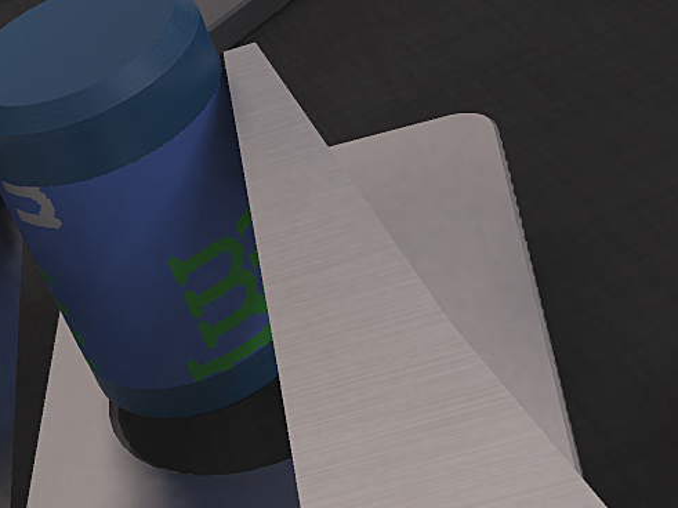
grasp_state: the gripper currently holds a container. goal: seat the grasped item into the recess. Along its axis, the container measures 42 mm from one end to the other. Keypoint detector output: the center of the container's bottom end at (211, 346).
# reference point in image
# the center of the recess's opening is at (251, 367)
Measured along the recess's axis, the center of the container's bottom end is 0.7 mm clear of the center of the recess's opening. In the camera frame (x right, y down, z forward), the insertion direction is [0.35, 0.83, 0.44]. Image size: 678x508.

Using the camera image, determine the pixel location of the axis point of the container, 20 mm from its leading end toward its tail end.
(146, 207)

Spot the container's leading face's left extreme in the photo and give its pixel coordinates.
(120, 385)

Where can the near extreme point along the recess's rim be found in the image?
(287, 453)

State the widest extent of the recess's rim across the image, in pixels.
289 px

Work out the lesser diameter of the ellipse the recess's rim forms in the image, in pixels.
173 px

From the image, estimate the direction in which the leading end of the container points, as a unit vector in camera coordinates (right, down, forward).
[0.37, 0.80, 0.47]

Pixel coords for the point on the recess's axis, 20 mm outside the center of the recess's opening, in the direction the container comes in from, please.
(192, 220)

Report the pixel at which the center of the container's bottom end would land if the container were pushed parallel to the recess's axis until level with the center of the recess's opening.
(213, 350)

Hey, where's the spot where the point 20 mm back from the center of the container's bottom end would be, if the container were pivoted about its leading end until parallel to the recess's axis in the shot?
(151, 201)

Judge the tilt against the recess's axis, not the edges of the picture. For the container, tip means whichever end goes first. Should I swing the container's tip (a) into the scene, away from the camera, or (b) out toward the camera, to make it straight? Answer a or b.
b

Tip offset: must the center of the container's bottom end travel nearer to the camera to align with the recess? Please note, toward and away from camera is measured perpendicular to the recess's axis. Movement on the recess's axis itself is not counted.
Yes

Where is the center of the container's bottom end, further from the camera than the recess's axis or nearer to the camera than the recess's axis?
Further
